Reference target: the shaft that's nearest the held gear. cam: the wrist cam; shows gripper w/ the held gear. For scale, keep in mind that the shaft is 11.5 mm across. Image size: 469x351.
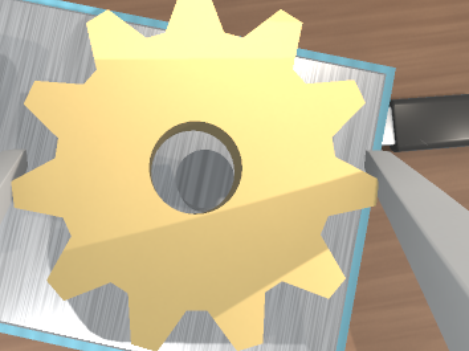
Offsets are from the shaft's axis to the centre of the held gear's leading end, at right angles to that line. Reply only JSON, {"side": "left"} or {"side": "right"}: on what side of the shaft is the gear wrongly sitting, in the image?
{"side": "left"}

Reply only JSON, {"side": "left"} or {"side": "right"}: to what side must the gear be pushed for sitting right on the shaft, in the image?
{"side": "right"}

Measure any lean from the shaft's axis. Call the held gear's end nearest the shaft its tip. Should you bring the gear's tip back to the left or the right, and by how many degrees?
The right, 2°

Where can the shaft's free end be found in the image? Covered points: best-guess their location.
(204, 178)

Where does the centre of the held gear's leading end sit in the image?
(192, 171)

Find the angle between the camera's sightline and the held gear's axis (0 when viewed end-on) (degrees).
3 deg

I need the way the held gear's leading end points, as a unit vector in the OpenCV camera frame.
[-0.02, 0.10, 1.00]

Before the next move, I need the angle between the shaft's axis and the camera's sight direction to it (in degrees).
4 deg

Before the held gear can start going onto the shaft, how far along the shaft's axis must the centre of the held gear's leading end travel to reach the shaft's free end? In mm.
Unclear from nearly end-on: probably 10 to 25 mm. A side view would help.

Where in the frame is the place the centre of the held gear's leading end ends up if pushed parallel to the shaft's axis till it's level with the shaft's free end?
(193, 178)

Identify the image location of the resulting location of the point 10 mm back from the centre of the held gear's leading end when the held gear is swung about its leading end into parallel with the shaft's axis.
(192, 167)
